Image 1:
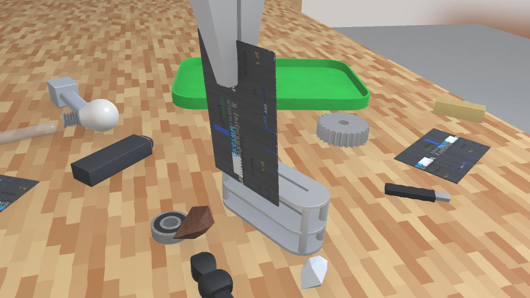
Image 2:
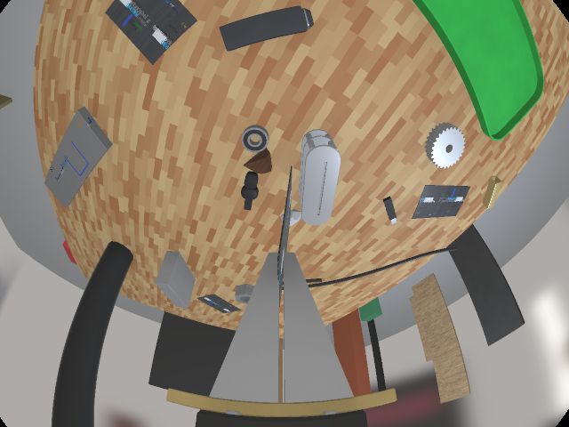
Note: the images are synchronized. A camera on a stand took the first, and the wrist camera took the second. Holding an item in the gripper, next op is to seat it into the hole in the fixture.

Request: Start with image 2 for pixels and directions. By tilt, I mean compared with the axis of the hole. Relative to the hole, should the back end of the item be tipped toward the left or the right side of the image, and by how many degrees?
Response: Toward the right side, 6 degrees
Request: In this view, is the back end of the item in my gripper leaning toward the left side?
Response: Yes
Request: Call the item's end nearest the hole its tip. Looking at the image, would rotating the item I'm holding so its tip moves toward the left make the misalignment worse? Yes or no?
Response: No
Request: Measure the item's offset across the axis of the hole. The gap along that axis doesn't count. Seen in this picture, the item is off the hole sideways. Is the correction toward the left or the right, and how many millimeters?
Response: Toward the right, 26.2 mm
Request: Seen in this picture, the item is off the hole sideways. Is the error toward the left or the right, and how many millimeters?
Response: Toward the left, 26.2 mm
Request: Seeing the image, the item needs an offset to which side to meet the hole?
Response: The right
